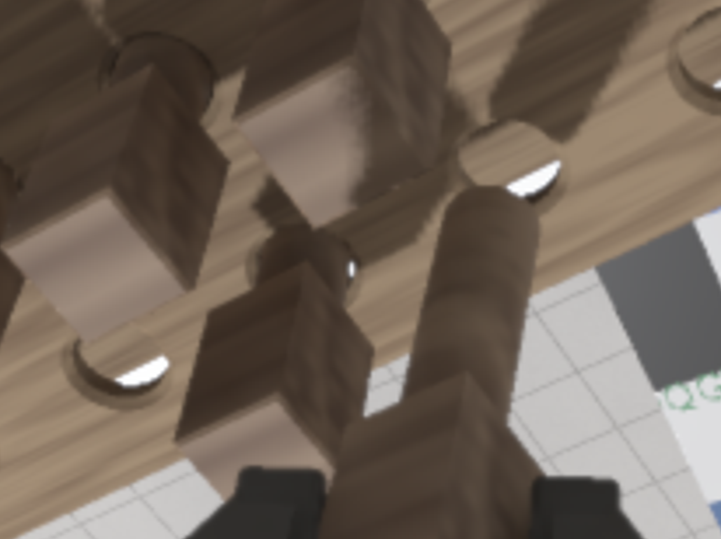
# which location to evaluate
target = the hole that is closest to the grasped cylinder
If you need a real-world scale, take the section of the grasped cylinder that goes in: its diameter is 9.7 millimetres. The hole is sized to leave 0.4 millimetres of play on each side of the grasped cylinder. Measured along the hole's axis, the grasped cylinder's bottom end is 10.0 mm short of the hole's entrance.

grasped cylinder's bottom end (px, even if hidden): (492, 221)
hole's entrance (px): (508, 171)
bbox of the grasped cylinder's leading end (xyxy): [454, 188, 529, 253]
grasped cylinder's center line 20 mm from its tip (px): (468, 340)
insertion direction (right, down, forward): [0.06, -0.65, 0.76]
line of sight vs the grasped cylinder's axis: 33°
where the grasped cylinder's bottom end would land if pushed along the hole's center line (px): (497, 167)
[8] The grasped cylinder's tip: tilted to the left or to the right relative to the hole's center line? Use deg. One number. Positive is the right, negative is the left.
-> +3
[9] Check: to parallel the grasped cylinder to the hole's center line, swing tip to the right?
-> no
